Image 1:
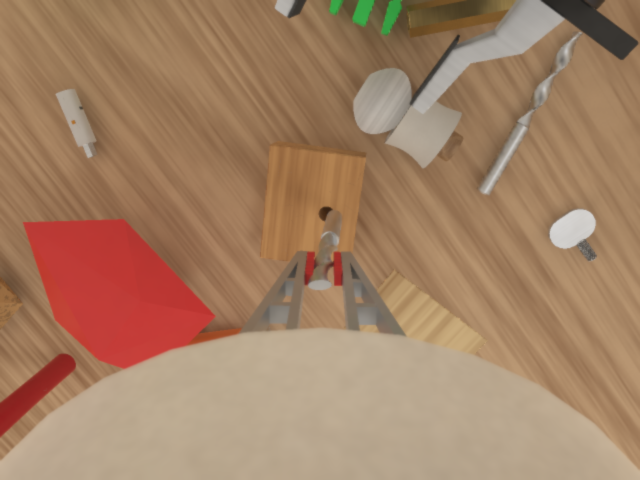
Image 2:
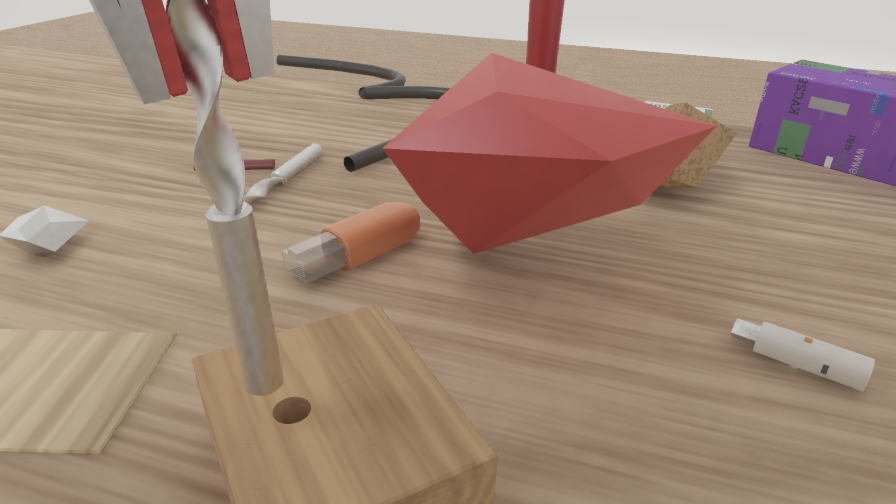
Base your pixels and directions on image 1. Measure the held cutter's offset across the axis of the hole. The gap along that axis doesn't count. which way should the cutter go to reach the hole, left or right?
left
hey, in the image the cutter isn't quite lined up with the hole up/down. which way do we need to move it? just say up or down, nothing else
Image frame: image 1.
down
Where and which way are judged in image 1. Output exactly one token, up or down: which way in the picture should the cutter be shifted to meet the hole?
down
